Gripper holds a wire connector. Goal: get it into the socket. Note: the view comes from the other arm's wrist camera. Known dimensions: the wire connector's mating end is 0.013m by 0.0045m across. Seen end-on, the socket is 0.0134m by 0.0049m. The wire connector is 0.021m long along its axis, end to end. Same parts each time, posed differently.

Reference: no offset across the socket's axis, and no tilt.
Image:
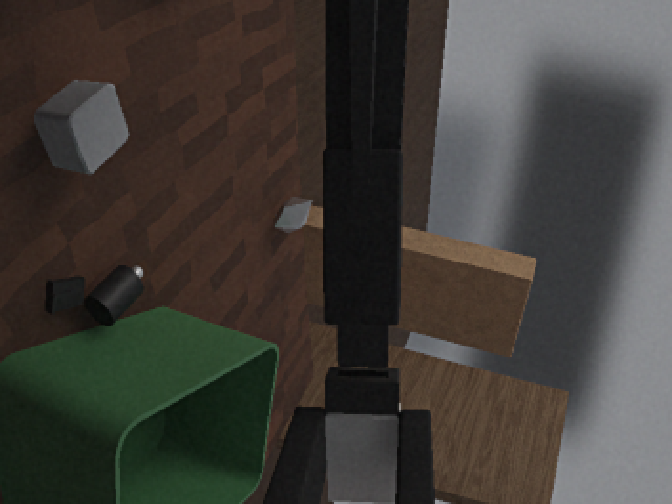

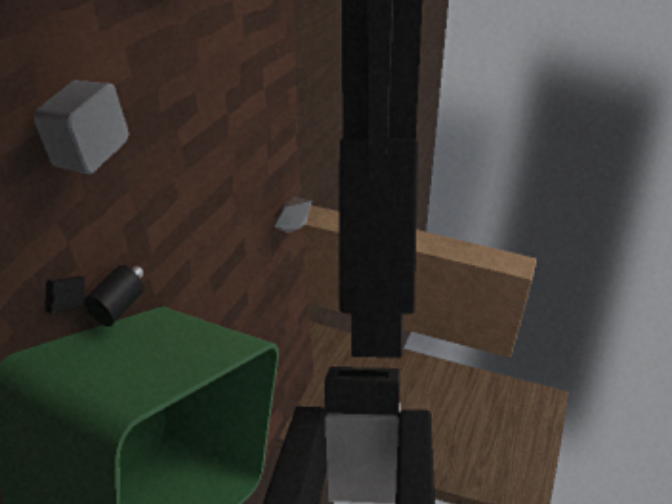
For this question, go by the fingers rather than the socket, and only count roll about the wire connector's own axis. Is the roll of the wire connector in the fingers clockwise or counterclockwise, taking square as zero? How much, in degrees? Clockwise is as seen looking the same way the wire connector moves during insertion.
3° clockwise
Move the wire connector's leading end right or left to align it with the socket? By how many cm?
0.4 cm left
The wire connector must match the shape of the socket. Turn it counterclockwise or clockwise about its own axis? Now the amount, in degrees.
4° counterclockwise
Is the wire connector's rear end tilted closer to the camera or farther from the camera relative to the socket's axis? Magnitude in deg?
6° farther
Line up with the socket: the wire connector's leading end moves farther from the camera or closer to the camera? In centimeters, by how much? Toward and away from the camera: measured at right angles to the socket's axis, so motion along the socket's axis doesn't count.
0.1 cm farther
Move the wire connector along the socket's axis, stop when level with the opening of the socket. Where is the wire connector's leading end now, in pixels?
[377, 374]
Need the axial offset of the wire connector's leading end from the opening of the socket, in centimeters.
0.5

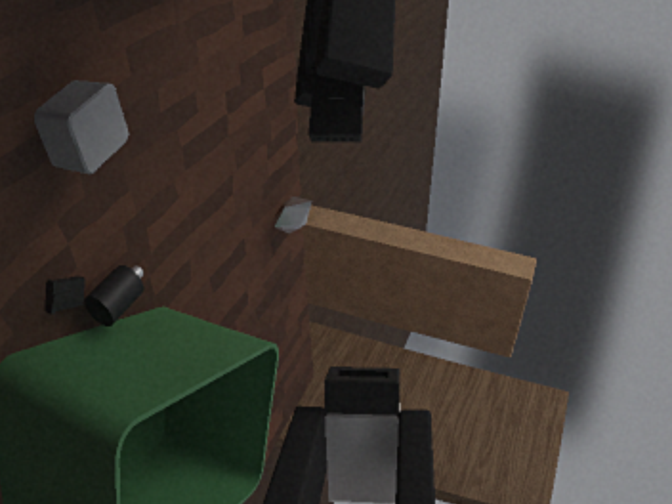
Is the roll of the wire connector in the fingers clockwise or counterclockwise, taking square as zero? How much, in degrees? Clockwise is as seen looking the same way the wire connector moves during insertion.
26° clockwise
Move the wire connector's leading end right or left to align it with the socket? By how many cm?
0.7 cm right
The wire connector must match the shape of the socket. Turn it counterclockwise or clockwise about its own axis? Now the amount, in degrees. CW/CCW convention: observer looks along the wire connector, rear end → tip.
1° clockwise
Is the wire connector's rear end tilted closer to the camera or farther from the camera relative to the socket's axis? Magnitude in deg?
21° farther
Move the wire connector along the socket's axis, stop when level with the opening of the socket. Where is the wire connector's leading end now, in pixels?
[335, 373]
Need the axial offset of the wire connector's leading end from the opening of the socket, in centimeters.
6.1

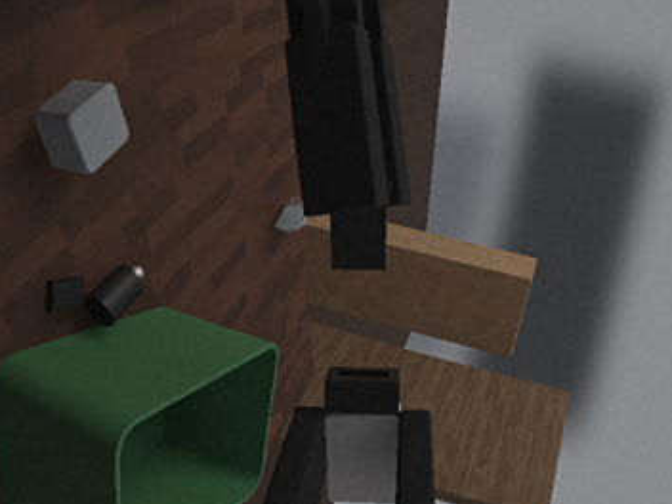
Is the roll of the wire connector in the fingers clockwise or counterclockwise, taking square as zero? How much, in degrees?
17° counterclockwise
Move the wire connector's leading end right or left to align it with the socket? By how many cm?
0.1 cm right
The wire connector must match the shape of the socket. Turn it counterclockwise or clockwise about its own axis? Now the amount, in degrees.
1° counterclockwise
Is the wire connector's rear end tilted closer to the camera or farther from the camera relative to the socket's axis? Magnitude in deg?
3° closer
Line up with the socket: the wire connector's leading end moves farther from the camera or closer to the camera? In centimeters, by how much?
0.7 cm farther
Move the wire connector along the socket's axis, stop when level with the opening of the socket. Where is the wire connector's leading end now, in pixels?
[359, 383]
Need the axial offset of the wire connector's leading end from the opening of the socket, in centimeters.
3.0

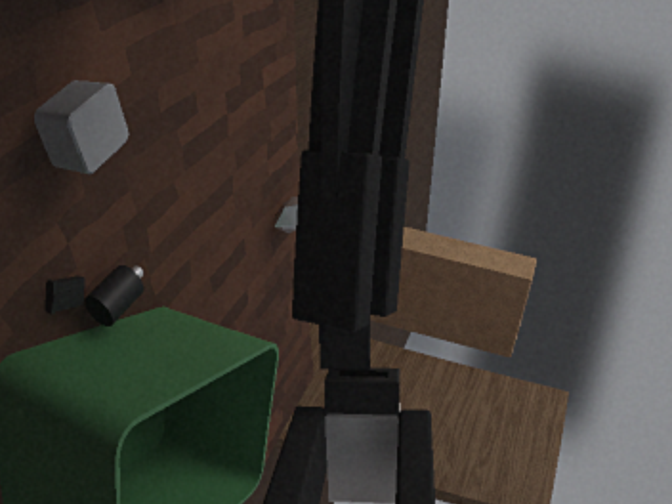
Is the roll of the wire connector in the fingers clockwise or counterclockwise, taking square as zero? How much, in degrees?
24° counterclockwise
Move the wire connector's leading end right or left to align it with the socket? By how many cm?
0.5 cm right
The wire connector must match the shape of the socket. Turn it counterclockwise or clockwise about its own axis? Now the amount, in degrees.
3° clockwise
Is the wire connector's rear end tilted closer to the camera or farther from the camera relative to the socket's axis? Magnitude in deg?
5° farther
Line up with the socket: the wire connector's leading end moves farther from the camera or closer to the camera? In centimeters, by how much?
0.1 cm farther
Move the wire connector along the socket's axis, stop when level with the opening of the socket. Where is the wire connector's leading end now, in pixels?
[345, 374]
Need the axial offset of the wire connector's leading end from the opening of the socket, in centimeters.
0.2

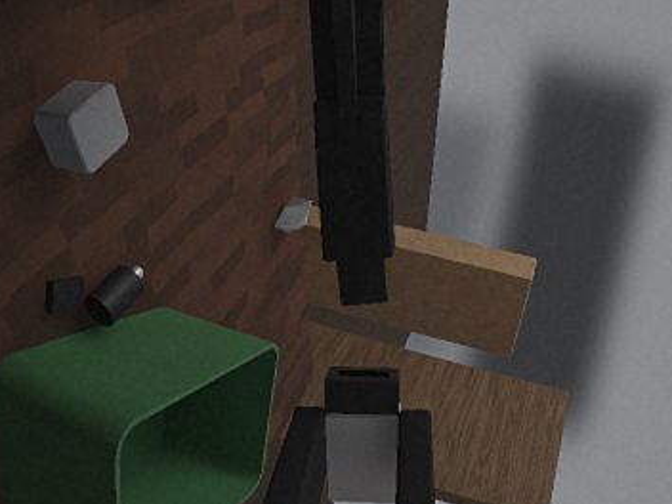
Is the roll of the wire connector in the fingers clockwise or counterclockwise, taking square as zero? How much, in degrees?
0°
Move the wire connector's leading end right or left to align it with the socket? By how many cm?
0.1 cm left
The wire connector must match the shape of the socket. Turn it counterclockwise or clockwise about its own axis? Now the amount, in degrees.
0°
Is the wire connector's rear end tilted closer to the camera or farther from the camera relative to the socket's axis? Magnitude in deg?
1° farther
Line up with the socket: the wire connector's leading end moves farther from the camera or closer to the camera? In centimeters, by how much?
1.3 cm closer
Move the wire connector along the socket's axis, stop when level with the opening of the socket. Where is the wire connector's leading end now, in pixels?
[365, 357]
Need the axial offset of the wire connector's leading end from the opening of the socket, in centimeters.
1.6

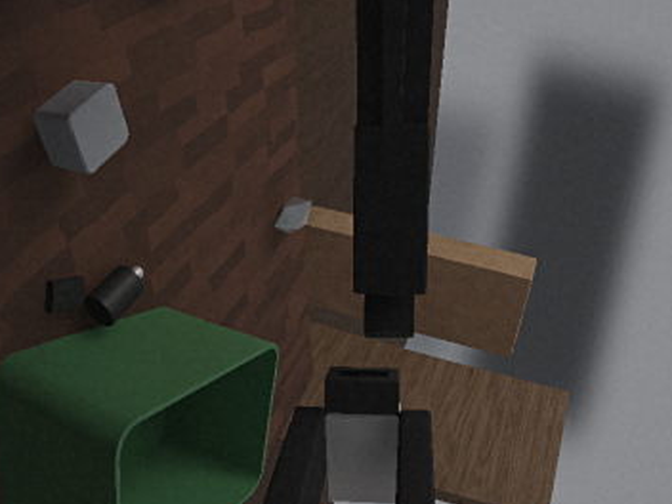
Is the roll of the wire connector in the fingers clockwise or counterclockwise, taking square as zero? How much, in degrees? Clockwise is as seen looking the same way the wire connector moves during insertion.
0°
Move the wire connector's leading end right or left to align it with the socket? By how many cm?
0.7 cm left
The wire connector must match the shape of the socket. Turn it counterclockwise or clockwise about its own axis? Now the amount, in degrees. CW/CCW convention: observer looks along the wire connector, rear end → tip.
0°
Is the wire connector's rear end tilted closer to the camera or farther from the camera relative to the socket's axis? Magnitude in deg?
33° farther
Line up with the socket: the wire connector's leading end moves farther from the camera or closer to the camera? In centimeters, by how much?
0.2 cm farther
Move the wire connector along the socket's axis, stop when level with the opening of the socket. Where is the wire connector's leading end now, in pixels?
[389, 376]
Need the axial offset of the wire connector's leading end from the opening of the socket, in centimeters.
1.1

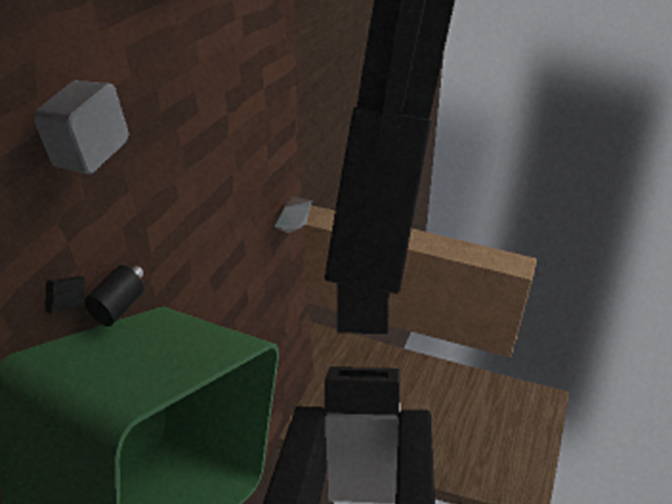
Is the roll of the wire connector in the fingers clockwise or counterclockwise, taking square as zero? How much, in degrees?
0°
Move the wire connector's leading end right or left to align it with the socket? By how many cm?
0.0 cm
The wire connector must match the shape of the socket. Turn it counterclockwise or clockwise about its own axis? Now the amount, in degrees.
0°
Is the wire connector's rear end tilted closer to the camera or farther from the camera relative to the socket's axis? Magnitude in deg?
0°
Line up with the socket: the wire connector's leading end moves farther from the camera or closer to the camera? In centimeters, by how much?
0.0 cm
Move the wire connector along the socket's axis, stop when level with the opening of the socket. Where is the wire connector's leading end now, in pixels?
[363, 373]
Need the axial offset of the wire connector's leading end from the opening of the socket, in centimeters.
1.2
